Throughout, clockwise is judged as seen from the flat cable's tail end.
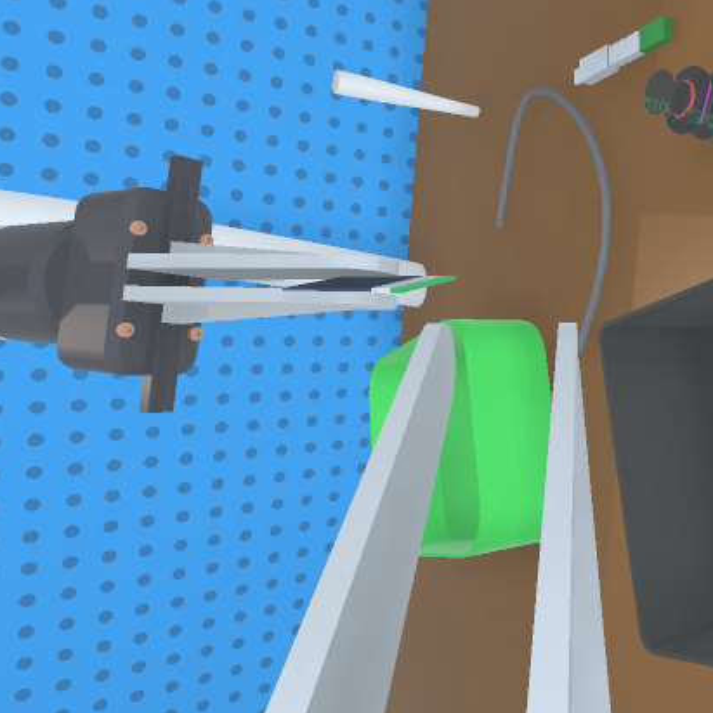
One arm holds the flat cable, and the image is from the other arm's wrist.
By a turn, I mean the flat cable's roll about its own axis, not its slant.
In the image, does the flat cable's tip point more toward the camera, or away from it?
toward

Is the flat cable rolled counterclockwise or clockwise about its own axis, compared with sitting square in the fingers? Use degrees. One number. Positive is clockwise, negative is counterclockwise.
16
